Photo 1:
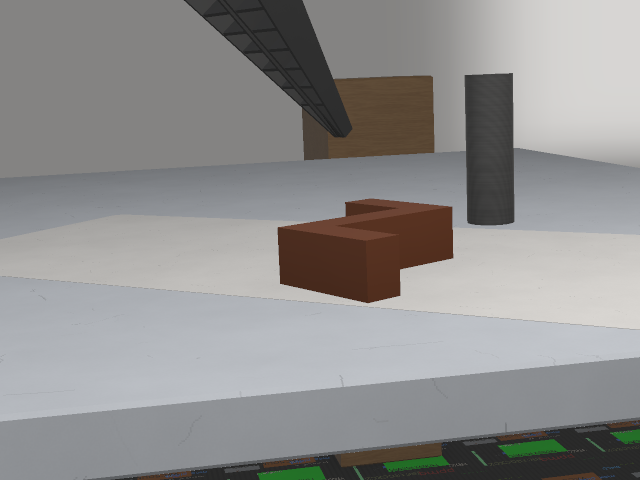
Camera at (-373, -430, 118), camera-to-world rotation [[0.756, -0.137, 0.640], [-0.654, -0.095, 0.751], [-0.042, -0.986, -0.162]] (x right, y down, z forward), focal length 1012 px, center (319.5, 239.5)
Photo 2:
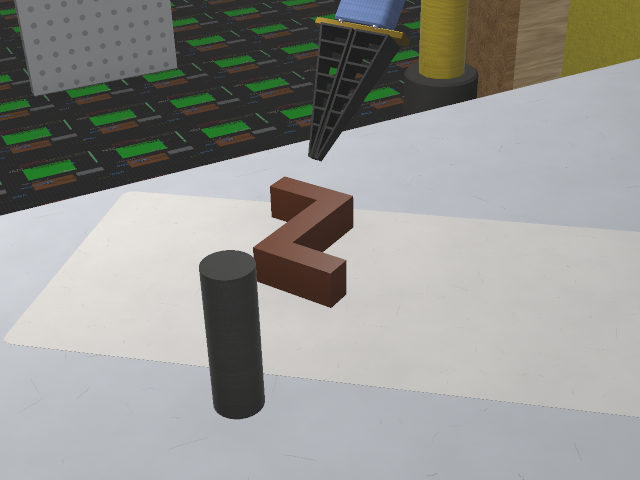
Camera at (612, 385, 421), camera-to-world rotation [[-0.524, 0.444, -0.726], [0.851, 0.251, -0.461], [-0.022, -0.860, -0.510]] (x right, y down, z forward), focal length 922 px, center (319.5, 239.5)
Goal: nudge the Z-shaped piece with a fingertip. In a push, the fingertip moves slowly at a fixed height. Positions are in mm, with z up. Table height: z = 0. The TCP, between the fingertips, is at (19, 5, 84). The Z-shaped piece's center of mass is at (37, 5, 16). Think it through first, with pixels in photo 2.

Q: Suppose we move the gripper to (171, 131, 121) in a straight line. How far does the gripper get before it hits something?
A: Path of the gripper's tip: (314, 158) to (354, 236)
Height above the table: 84 mm to 121 mm
Nothing is in the way.
Answer: All the way
